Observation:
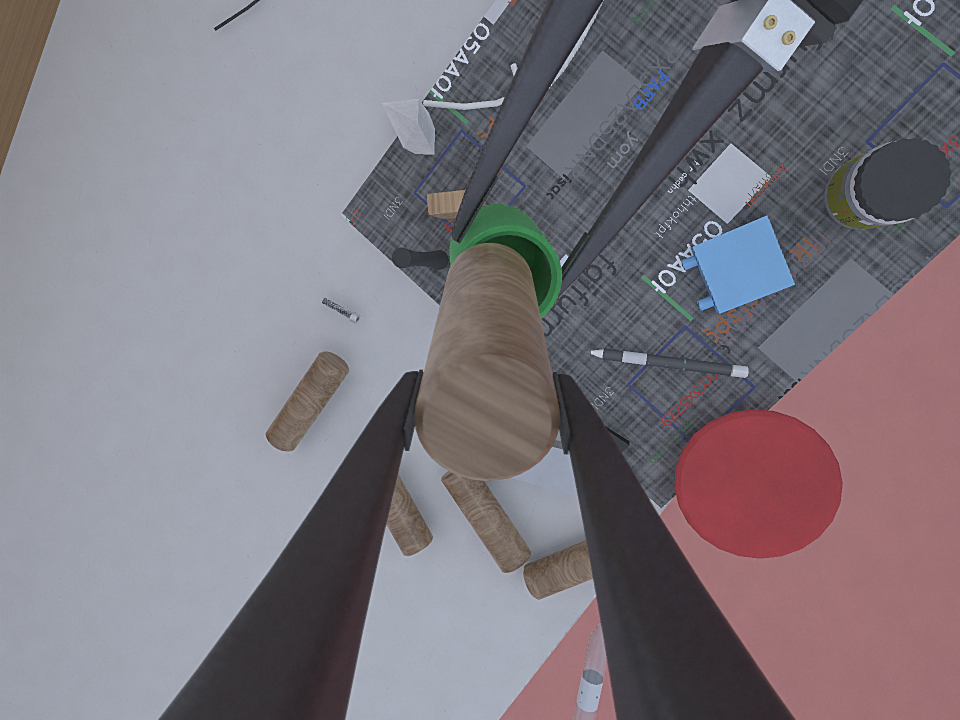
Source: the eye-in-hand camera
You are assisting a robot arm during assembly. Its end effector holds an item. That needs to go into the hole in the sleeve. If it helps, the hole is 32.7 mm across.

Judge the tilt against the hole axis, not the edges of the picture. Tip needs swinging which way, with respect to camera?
Toward the camera.
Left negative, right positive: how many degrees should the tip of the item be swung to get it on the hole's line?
-5°
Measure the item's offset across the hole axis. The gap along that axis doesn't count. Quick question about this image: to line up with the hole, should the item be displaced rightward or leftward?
It should be displaced rightward.
